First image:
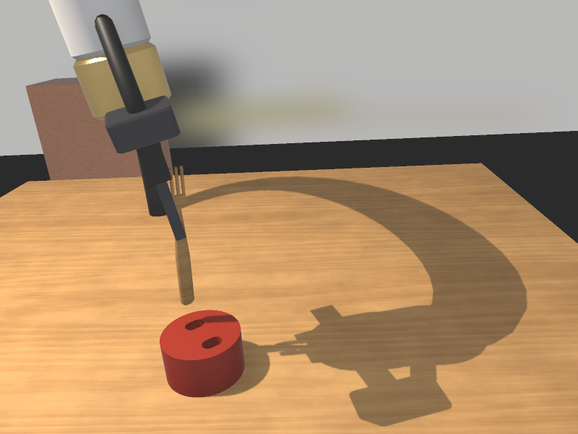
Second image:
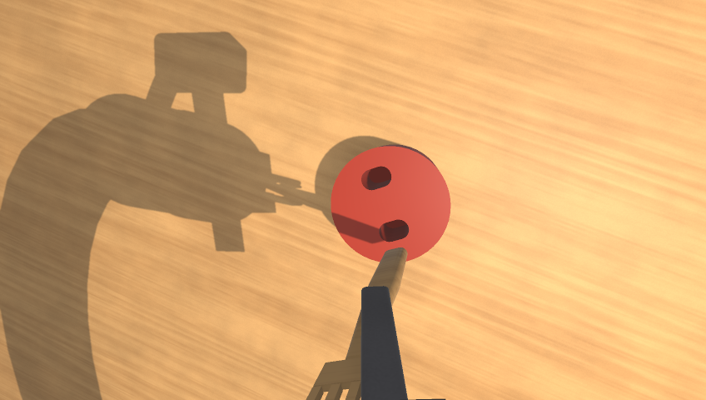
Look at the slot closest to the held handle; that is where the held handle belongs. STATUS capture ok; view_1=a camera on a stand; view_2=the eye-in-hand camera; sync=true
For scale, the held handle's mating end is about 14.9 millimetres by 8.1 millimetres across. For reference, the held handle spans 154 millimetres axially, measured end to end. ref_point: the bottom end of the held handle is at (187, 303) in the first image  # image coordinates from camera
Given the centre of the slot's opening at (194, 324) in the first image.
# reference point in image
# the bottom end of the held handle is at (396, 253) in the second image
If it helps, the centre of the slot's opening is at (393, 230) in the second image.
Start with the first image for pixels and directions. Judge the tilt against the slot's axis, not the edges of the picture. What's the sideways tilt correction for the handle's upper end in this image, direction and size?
Left, 2°
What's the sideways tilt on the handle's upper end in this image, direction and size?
Right, 2°
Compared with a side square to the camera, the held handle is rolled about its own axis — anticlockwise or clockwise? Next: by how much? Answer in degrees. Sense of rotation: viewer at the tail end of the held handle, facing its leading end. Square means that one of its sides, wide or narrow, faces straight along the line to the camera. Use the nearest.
Hard to tell from this view: probably between 1° clockwise and 28° anticlockwise. A closer look or another angle would help.
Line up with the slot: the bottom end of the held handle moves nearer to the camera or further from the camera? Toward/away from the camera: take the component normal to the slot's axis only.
nearer
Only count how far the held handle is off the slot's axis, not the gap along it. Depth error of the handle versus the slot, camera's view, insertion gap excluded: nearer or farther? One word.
farther
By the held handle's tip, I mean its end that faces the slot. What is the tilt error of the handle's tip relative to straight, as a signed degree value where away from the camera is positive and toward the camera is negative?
+5°
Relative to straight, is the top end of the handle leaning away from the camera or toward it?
It leans 5 degrees toward the camera.
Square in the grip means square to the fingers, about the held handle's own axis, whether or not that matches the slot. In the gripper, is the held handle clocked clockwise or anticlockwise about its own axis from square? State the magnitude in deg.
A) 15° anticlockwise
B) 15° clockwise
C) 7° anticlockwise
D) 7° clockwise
A
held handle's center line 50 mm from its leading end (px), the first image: (183, 263)
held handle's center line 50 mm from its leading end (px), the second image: (386, 280)
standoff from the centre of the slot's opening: 22.9 mm
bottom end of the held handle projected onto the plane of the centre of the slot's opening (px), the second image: (398, 241)
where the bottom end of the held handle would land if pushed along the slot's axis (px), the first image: (190, 321)
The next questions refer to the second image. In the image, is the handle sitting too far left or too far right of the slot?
Right
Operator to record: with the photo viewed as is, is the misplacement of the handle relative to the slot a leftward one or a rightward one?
Rightward
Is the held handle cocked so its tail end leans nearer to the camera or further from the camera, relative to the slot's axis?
nearer
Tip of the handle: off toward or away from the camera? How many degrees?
Away, 5°
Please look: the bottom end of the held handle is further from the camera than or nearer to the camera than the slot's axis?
further
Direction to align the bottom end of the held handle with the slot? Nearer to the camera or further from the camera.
nearer
